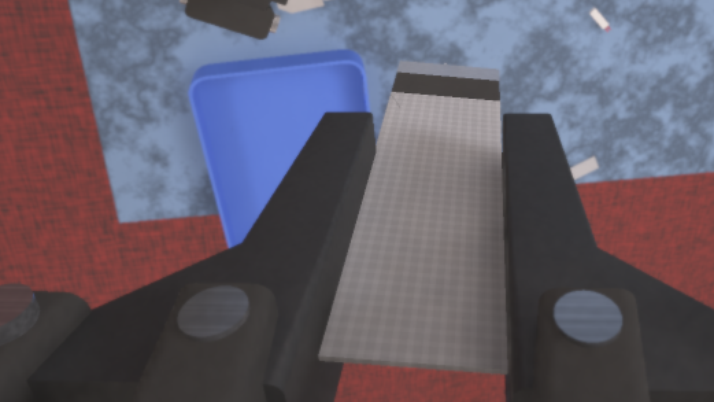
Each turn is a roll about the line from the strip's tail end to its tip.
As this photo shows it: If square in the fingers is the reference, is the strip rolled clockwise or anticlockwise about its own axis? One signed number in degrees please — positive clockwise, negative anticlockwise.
5

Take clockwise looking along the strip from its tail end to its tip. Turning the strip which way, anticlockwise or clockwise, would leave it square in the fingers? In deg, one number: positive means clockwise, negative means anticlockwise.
-5

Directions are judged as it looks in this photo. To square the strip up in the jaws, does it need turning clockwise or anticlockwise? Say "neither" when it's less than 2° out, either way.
Anticlockwise

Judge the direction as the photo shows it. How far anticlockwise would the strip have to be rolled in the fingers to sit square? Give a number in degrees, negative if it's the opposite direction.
5
